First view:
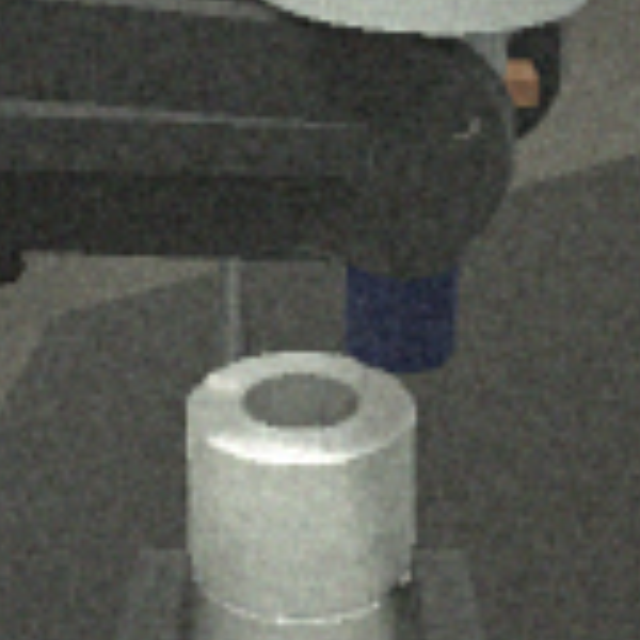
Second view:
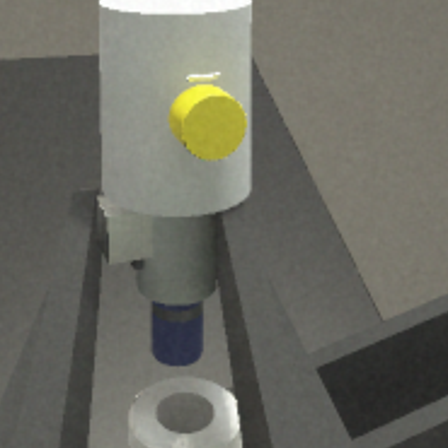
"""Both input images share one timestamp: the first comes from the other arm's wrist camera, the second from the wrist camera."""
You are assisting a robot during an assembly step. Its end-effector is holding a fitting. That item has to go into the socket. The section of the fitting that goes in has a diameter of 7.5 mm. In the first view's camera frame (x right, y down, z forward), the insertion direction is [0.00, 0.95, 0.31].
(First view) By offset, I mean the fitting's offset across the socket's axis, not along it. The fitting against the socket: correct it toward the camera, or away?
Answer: away
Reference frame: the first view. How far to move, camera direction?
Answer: 1.1 mm away from the camera.
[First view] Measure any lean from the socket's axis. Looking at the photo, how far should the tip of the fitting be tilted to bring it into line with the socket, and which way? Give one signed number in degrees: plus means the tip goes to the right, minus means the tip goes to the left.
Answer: 2°
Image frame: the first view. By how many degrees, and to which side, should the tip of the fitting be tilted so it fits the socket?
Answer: 2° to the right
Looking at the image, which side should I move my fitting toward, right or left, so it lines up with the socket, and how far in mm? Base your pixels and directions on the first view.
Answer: Left, 6.5 mm
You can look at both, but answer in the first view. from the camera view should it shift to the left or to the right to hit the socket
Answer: to the left
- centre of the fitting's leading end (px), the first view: (399, 347)
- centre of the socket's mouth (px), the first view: (300, 401)
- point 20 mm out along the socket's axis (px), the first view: (300, 122)
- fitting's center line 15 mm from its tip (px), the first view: (409, 136)
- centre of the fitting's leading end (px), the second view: (177, 351)
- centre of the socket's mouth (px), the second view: (184, 412)
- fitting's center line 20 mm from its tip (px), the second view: (176, 220)
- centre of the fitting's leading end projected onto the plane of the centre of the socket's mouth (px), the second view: (178, 380)
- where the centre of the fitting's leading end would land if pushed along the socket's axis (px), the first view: (397, 410)
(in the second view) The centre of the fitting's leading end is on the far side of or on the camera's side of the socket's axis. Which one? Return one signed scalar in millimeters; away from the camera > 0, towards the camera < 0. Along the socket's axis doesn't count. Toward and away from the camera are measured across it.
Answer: 6.6
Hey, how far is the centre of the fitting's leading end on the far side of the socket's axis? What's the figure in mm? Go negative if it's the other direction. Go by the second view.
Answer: 6.6
